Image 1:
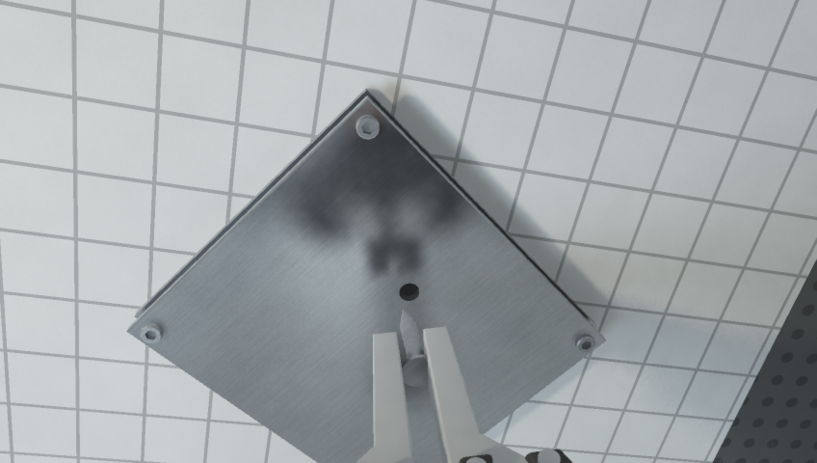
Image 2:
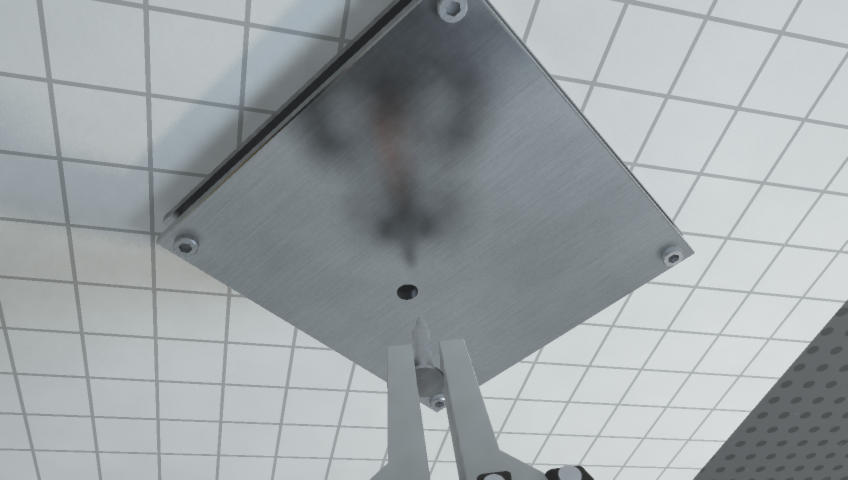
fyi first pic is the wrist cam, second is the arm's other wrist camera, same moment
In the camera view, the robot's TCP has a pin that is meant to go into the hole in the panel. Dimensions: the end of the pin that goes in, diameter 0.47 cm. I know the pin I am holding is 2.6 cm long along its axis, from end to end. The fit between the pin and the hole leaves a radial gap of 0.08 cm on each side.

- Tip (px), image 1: (403, 309)
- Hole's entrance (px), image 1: (409, 292)
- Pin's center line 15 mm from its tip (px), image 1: (412, 343)
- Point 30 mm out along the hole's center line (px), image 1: (420, 349)
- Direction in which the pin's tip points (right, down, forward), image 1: [-0.17, -0.52, 0.84]
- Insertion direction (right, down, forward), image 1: [-0.10, -0.42, 0.90]
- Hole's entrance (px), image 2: (407, 292)
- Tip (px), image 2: (420, 315)
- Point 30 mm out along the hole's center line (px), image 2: (418, 373)
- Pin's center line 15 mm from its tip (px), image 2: (422, 352)
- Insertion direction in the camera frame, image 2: [-0.11, -0.64, 0.76]
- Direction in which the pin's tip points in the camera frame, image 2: [-0.05, -0.55, 0.83]
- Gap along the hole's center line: 10 mm
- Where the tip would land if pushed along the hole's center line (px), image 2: (416, 291)
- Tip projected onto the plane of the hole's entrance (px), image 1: (400, 293)
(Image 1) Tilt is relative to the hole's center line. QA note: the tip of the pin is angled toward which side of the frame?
Left
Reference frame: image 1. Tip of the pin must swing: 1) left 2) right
2
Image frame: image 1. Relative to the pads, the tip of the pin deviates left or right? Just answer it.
Left
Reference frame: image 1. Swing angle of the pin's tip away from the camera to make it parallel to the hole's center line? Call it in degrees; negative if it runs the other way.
7
